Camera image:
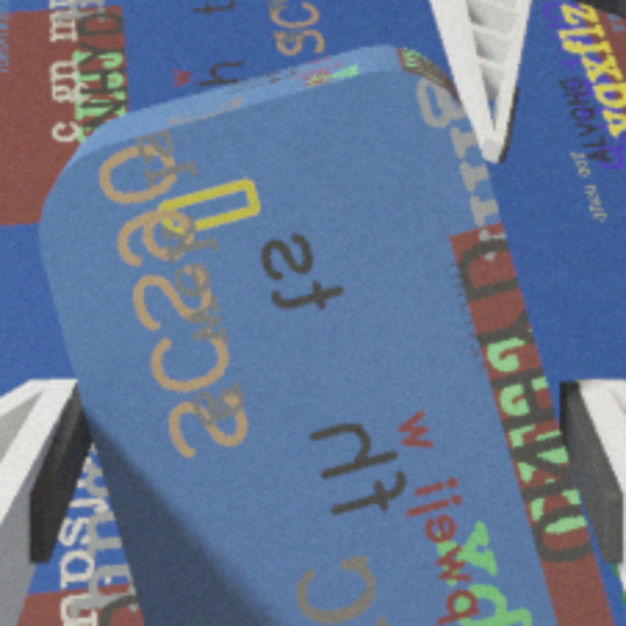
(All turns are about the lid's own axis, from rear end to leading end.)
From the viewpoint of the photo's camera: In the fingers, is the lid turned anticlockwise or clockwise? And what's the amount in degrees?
16 deg anticlockwise
